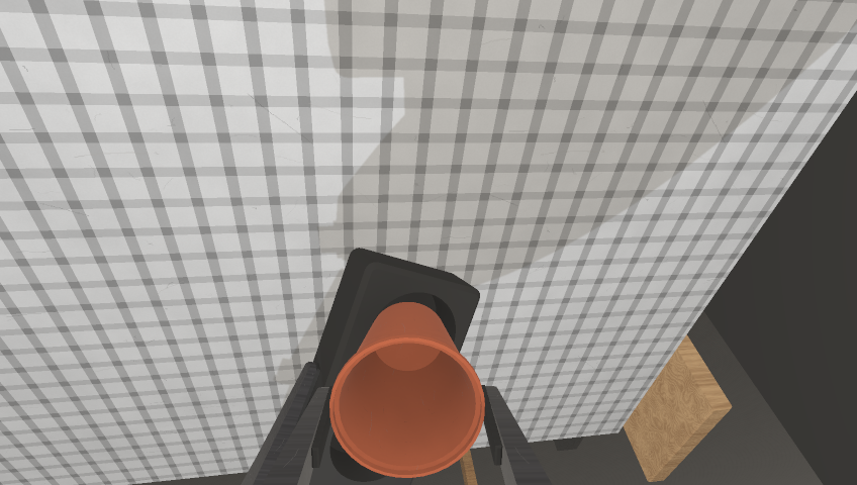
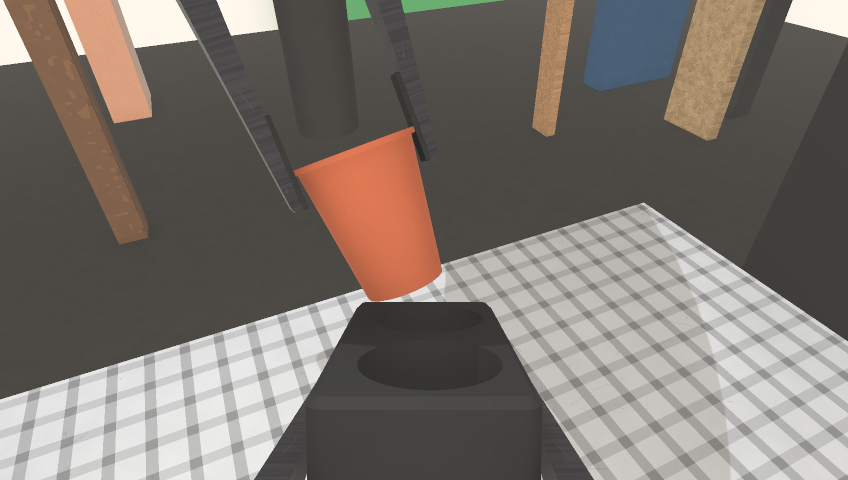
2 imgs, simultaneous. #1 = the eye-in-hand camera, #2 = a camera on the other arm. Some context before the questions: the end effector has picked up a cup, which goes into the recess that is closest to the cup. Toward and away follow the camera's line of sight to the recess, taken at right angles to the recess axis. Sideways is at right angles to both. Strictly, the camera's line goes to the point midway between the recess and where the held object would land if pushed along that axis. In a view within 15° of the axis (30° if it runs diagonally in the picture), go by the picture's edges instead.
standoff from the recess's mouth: 12.0 mm
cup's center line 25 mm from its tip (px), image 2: [380, 220]
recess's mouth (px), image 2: [428, 317]
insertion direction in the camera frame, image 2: [0.00, 0.99, 0.11]
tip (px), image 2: [404, 282]
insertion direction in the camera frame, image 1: [-0.39, -0.23, 0.89]
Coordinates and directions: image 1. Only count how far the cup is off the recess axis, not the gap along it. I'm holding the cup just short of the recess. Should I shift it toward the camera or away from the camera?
I should shift it away from the camera.
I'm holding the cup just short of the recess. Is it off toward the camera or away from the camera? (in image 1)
It's off toward the camera.
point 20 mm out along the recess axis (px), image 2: [428, 263]
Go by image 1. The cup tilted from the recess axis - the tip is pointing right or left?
right
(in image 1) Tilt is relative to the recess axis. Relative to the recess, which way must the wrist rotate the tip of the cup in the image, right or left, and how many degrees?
Left, 16 degrees
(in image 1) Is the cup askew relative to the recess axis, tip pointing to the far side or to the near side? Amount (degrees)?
far side, 14 degrees
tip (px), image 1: [407, 337]
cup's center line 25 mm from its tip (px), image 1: [407, 367]
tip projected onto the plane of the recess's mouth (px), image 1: [397, 325]
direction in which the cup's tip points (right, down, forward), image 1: [-0.04, -0.23, 0.97]
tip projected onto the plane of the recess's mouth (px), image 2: [405, 314]
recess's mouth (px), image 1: [413, 337]
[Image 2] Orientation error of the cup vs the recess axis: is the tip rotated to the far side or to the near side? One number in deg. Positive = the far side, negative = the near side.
+6
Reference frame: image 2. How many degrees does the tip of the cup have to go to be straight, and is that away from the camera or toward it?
6°, toward the camera
